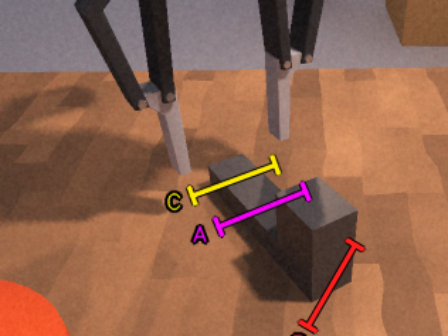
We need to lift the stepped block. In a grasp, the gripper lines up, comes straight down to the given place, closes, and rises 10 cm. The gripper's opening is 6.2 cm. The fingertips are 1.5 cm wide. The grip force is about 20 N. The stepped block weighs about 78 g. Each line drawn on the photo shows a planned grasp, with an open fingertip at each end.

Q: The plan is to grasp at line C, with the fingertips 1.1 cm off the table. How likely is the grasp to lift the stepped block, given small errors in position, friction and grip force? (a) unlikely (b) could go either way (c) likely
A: c
